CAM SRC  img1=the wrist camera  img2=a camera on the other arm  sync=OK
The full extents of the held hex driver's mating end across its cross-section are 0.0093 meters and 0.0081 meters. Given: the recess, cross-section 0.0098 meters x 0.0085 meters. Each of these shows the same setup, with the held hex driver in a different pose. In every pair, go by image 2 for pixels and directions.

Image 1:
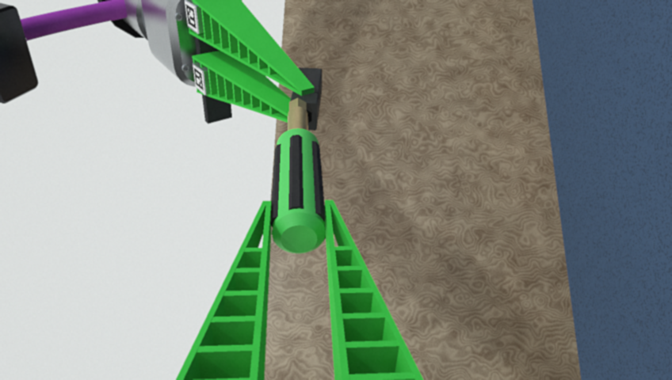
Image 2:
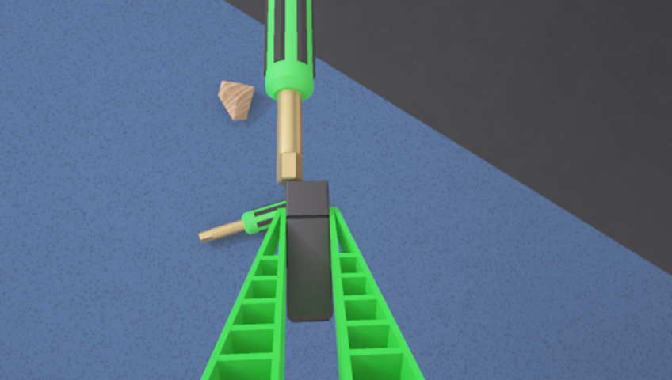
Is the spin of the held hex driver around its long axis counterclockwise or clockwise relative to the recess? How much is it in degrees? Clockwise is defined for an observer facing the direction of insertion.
clockwise, 2 degrees
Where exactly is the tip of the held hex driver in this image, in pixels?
(289, 182)
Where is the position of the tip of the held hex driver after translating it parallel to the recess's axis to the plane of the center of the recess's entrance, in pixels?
(289, 185)
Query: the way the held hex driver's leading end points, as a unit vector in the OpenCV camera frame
[0.04, 0.91, -0.40]

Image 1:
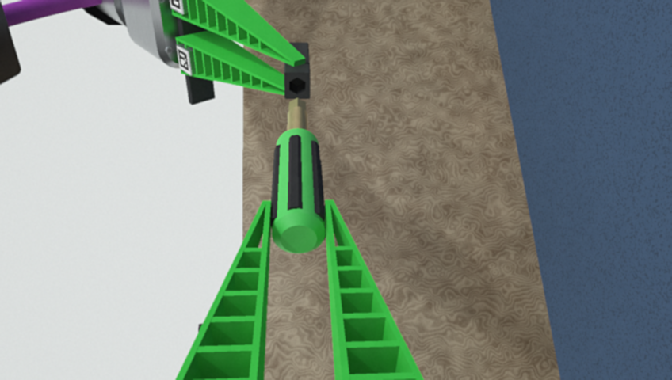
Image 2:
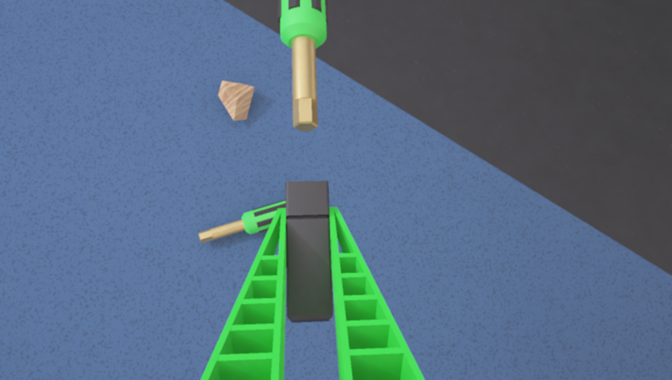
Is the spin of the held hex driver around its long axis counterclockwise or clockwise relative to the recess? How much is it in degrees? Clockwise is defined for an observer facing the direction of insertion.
0 degrees
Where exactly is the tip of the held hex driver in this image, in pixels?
(305, 127)
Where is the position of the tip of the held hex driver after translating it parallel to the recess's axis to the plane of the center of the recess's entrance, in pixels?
(307, 187)
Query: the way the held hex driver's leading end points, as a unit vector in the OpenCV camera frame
[0.04, 0.95, -0.31]

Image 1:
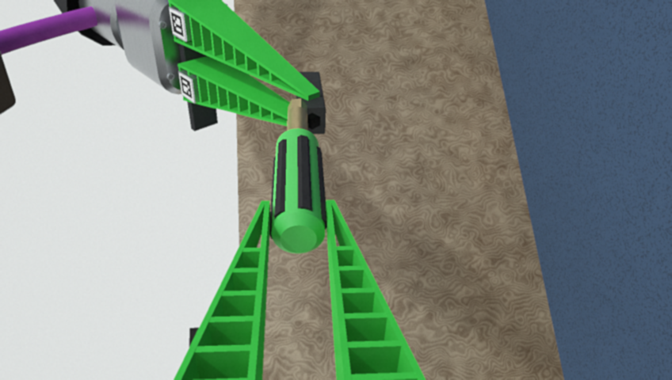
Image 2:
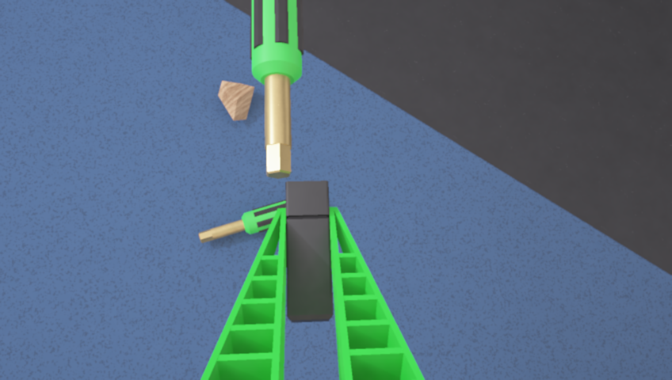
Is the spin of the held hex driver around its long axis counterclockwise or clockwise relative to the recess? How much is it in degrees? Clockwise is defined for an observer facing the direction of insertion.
clockwise, 23 degrees
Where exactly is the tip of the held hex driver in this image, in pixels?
(278, 175)
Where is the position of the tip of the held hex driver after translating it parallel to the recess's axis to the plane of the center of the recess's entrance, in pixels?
(278, 181)
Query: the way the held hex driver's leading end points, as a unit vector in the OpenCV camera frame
[0.04, 0.96, -0.28]
